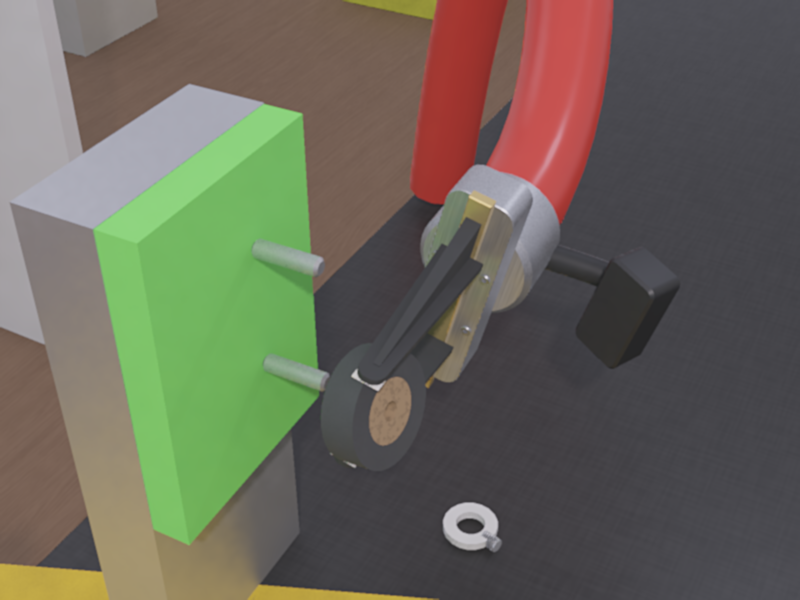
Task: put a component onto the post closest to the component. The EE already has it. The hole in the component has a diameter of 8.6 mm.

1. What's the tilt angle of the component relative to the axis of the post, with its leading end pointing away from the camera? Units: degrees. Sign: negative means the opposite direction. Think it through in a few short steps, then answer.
Leading end at [358, 401]
10 mm back along its center line: [377, 407]
If it were straight, that would be at [379, 409]
The difference has a component of 1.9 px towards the camera
At about 0.86 px/mm, that's 1.9 / 0.86 = 2.2 mm
Its rear end leans asin(2.2 / 10) = 13° that way, so its leading end points away from the camera
Answer: 13

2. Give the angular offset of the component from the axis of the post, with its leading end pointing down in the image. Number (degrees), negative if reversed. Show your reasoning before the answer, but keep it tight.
Leading end at [358, 401]
10 mm back along its center line: [377, 407]
If it were straight, that would be at [379, 409]
The difference has a component of 1.2 px up in the image
At about 2.42 px/mm, that's 1.2 / 2.42 = 0.5 mm
Its rear end leans asin(0.5 / 10) = 3° that way, so its leading end points down in the image
Answer: 3
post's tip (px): [327, 383]
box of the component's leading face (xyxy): [319, 343, 393, 460]
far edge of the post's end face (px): [329, 384]
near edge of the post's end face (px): [324, 382]
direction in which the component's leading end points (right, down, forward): [-0.81, -0.18, 0.56]
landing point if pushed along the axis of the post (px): [322, 389]
